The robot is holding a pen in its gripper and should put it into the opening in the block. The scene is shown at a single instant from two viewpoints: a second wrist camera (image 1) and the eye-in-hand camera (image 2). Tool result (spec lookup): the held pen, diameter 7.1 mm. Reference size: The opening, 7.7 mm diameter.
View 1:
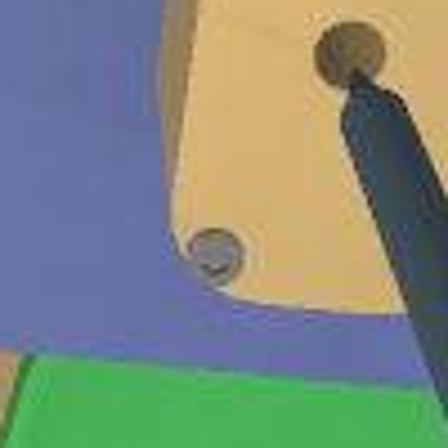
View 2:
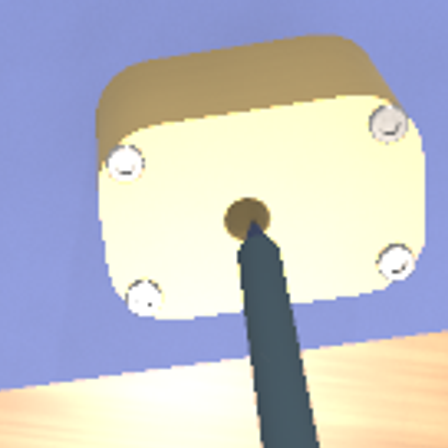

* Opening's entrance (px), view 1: (350, 56)
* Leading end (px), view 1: (354, 71)
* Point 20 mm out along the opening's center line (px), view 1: (373, 125)
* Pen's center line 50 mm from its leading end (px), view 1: (426, 247)
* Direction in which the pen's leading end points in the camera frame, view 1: [-0.02, -0.41, 0.91]
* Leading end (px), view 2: (253, 221)
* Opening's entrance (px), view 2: (247, 219)
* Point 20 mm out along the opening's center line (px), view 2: (259, 263)
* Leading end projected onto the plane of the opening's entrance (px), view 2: (252, 217)
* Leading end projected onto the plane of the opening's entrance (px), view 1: (352, 64)

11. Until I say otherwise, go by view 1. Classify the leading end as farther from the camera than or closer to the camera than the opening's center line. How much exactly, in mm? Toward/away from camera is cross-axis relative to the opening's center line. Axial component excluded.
Farther, 0.9 mm

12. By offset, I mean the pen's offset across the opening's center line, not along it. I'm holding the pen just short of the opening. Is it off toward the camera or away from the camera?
It's off away from the camera.

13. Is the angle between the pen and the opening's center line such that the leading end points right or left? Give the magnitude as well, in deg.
Left, 1°

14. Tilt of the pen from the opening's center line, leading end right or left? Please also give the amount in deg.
Left, 1°

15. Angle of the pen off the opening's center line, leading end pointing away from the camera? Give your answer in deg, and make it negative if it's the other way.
2

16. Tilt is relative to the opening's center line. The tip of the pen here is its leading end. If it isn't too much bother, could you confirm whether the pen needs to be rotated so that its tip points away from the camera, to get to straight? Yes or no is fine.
No
